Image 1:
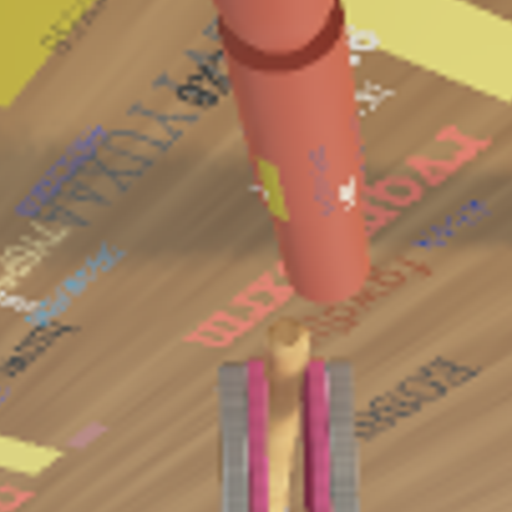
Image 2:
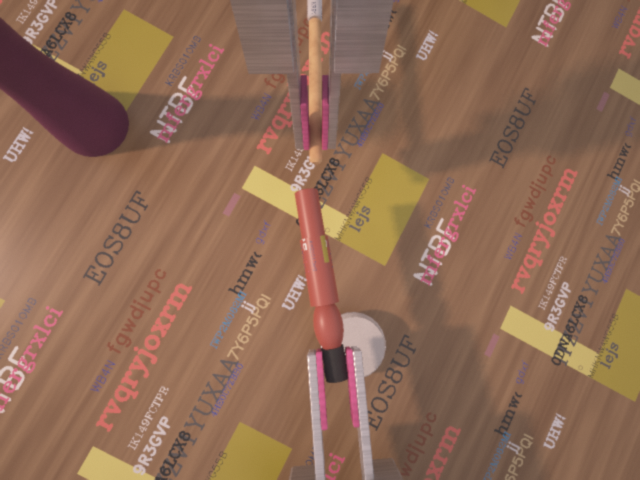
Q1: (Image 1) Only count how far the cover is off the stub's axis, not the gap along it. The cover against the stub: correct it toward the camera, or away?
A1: toward the camera
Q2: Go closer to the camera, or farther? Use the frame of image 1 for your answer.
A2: Closer.
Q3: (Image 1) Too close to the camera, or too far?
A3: Too far.
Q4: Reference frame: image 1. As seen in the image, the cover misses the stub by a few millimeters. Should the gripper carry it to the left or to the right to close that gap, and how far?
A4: To the left, 4 mm
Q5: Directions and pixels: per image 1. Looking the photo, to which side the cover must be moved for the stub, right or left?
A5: Left
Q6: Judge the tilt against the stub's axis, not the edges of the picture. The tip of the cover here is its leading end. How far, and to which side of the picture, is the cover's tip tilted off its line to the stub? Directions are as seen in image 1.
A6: 9° to the right
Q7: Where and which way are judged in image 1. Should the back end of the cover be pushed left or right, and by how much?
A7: Right, 9°
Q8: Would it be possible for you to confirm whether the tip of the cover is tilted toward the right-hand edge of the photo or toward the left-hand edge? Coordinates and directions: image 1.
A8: It is tilted toward the right-hand edge.
